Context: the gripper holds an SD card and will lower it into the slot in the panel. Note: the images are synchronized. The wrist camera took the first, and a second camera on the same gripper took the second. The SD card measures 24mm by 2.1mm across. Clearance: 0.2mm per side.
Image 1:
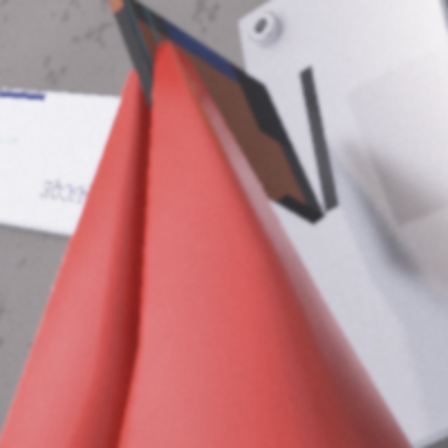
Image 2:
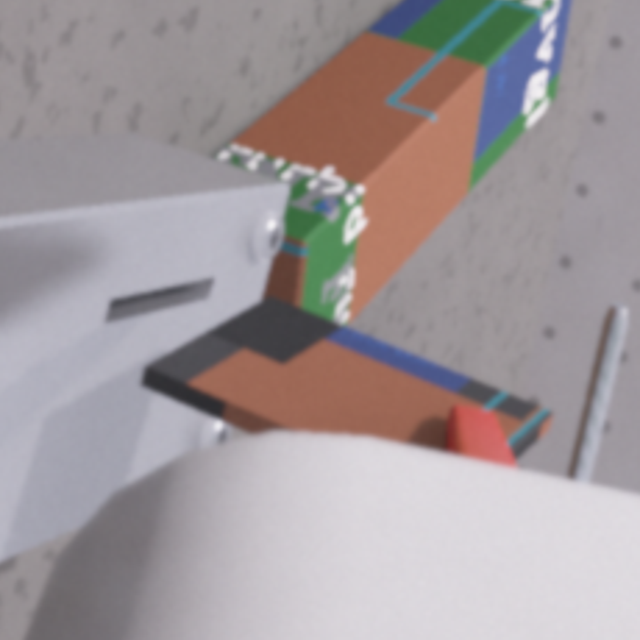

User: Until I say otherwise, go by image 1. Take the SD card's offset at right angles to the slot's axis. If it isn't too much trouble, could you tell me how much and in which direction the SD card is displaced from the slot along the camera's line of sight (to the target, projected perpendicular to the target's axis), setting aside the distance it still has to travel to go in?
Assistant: 6 mm toward the camera
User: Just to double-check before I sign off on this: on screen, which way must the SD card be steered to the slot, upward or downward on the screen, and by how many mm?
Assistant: Upward, 4 mm
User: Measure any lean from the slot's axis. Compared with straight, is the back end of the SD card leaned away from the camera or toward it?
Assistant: Toward the camera
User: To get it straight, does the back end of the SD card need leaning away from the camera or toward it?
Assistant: Away from the camera
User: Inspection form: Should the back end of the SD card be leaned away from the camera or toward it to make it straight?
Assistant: The back end should be leaned 4° away from the camera.
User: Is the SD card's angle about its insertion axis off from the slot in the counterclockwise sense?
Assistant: Yes.
